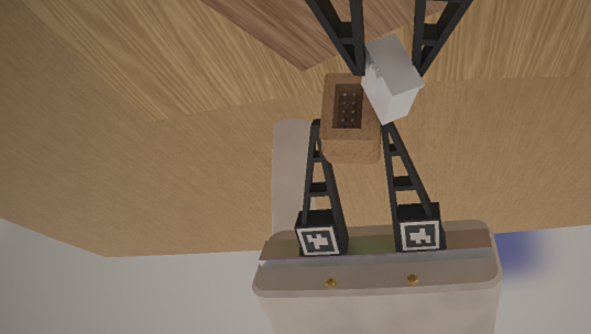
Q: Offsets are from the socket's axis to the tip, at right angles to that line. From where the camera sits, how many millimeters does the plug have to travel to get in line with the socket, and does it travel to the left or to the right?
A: 11.3 mm, to the left
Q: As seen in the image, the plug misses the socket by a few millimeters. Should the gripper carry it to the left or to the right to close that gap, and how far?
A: To the left, 11.3 mm
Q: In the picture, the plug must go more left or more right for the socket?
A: More left
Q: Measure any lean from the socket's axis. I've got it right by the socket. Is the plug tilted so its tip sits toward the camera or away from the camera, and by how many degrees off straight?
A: Tip away from the camera, 1.7°
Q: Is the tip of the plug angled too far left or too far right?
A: Too far left
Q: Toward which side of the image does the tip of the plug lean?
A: Left
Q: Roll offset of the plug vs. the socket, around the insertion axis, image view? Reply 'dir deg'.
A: ccw 28.0
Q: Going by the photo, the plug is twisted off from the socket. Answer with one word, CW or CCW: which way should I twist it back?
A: CW
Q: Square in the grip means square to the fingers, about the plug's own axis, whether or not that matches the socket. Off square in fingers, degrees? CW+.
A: -27.9°
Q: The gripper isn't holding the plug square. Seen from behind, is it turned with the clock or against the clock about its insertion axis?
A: It's turned against the clock.
